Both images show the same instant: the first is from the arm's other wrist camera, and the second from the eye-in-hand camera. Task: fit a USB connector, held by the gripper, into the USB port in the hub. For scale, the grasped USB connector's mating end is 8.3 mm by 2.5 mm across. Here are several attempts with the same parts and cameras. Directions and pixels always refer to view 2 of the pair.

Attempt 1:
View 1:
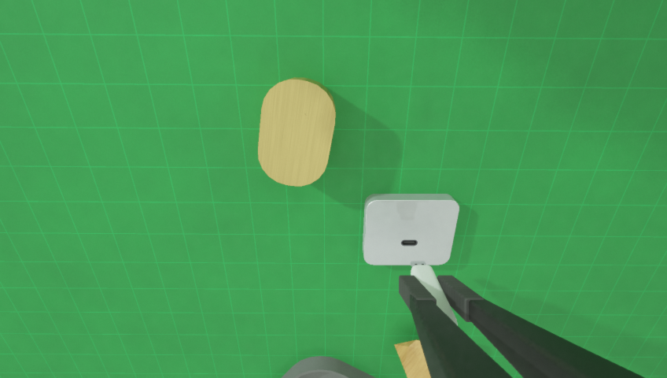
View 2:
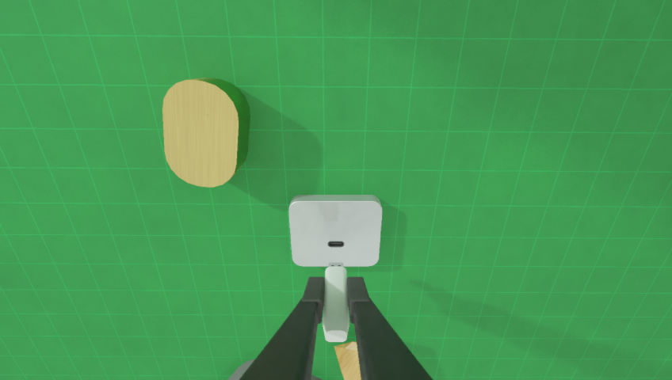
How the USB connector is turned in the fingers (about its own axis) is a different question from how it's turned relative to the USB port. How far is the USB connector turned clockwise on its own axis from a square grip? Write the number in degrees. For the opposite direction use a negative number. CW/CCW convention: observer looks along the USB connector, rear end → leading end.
0
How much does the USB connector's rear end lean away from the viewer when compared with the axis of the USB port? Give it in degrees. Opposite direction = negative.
0
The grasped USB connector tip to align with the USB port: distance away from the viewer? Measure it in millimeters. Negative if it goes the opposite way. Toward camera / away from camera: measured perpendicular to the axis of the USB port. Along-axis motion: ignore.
0
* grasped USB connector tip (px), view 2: (336, 263)
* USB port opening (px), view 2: (336, 244)

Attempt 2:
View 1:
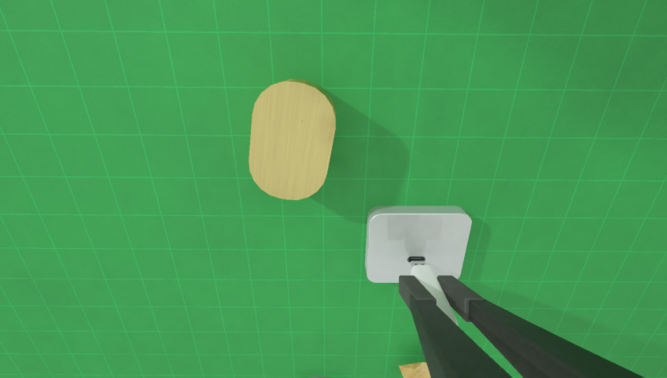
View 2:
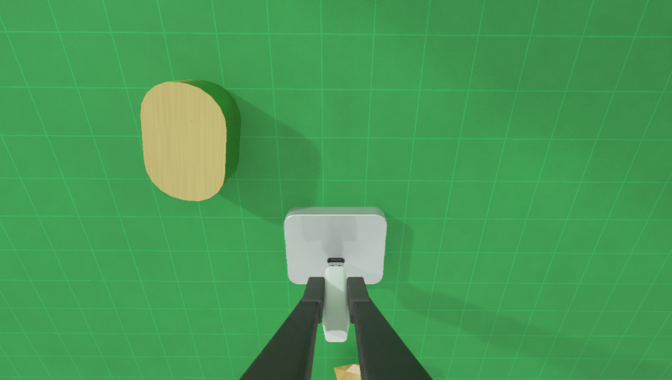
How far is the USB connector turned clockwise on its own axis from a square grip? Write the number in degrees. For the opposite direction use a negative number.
0
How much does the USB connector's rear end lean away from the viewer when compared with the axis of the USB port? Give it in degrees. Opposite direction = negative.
0
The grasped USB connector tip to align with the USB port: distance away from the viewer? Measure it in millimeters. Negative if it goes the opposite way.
0
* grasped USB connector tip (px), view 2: (335, 263)
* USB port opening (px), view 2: (335, 260)

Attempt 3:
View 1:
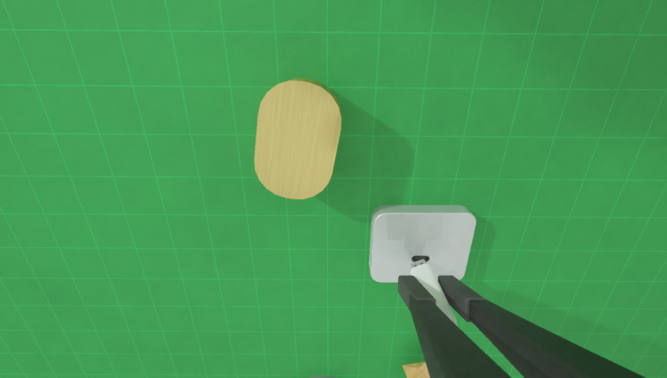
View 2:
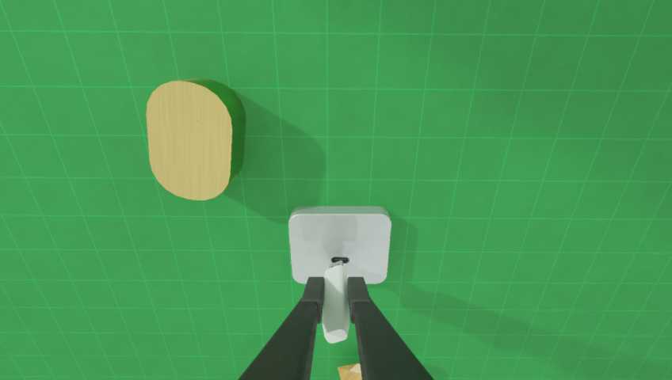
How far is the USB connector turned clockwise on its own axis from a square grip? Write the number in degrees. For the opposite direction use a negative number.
-24
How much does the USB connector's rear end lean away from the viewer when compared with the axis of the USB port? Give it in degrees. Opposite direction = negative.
0
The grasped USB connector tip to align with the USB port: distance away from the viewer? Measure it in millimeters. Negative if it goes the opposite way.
0
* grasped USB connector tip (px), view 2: (335, 263)
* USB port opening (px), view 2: (340, 260)

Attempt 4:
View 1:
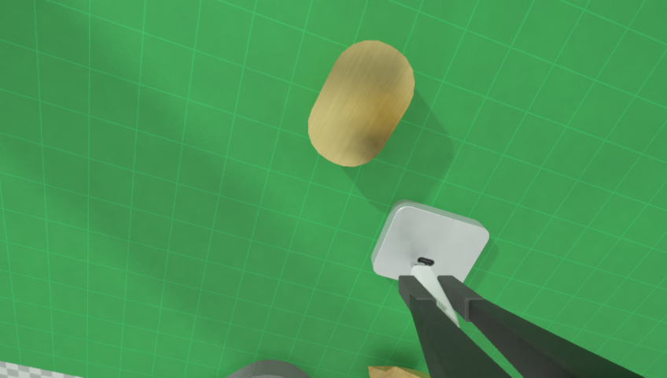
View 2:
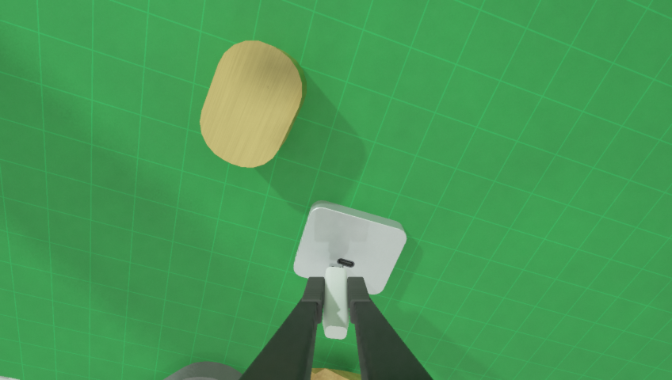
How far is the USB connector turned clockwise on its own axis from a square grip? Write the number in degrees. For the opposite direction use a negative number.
7
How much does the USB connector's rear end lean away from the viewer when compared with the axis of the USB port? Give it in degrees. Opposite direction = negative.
-2
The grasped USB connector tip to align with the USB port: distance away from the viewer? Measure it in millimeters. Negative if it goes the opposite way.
0
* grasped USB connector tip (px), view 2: (336, 265)
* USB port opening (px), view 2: (345, 262)

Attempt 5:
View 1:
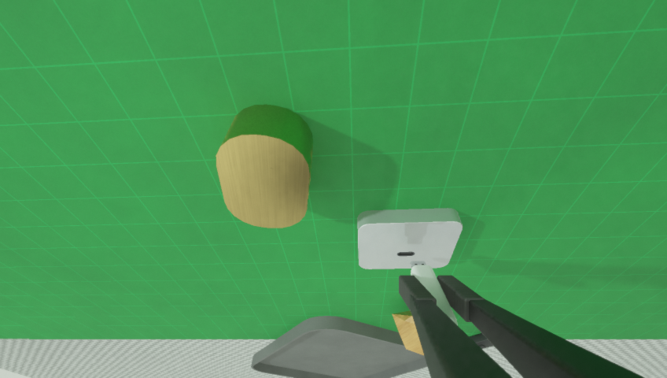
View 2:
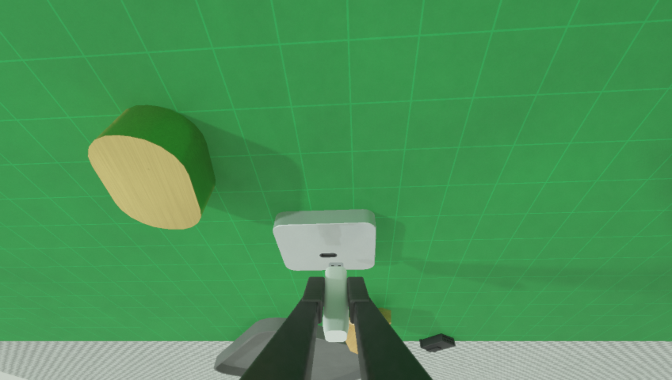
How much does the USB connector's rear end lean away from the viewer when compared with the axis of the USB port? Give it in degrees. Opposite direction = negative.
-22
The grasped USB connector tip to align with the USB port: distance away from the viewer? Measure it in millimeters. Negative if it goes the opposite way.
4
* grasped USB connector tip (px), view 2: (336, 263)
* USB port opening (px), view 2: (328, 255)
